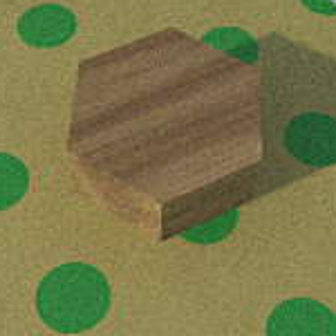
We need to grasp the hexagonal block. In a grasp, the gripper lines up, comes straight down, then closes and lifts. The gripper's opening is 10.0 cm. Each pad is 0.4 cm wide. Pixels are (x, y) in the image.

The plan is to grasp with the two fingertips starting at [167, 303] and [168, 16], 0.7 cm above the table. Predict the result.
It's held firmly, and lifts cleanly.
